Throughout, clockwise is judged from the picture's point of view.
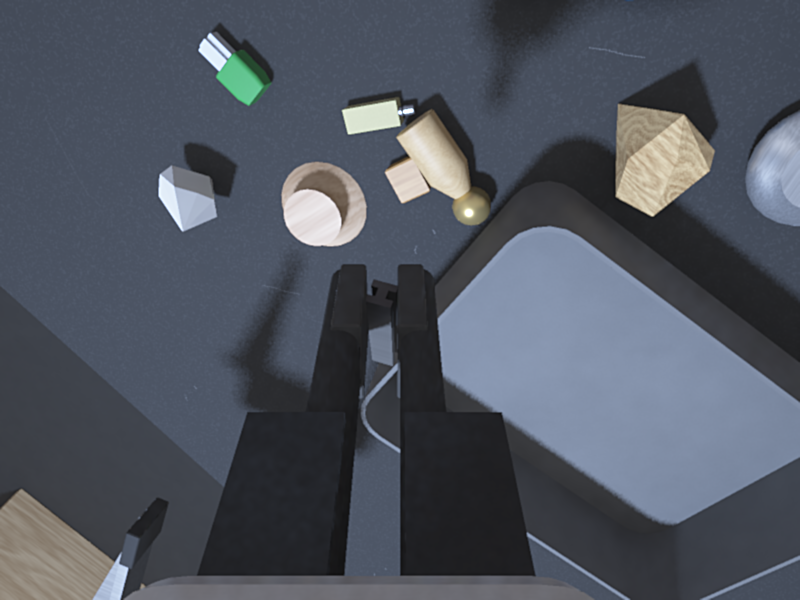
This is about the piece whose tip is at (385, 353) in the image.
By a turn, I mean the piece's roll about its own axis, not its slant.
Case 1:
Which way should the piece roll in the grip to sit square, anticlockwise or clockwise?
Anticlockwise
